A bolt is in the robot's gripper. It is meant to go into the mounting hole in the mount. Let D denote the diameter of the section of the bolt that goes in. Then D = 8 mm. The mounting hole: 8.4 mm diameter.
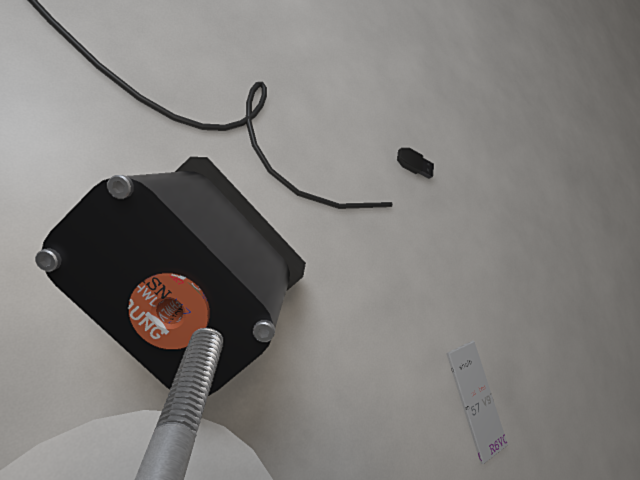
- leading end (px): (207, 339)
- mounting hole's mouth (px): (168, 313)
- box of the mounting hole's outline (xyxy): [154, 300, 181, 325]
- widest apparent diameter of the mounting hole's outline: 28 px
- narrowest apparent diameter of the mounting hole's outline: 25 px
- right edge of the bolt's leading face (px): (223, 338)
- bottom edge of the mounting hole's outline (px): (169, 325)
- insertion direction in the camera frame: [0.01, -0.22, 0.98]
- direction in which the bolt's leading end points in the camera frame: [-0.02, -0.49, 0.87]
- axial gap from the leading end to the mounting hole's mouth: 20 mm
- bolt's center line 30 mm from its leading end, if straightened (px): (150, 425)
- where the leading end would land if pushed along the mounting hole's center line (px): (228, 307)
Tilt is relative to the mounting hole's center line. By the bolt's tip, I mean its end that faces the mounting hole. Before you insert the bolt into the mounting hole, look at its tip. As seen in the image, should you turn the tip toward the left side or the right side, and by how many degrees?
The right side, 2.2 degrees
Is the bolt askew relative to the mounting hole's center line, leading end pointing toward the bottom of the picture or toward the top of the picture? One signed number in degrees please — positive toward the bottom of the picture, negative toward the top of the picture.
-16.6
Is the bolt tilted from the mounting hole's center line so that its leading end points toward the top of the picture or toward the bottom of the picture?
up
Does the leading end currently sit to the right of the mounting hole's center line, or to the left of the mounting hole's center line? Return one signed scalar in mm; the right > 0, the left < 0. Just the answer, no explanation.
19
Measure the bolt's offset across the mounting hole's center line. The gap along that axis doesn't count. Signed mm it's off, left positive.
-19 mm
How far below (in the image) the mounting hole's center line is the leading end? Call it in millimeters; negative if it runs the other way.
-2
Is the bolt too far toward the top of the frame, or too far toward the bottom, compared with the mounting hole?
Too far toward the top
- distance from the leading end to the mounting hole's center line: 19 mm
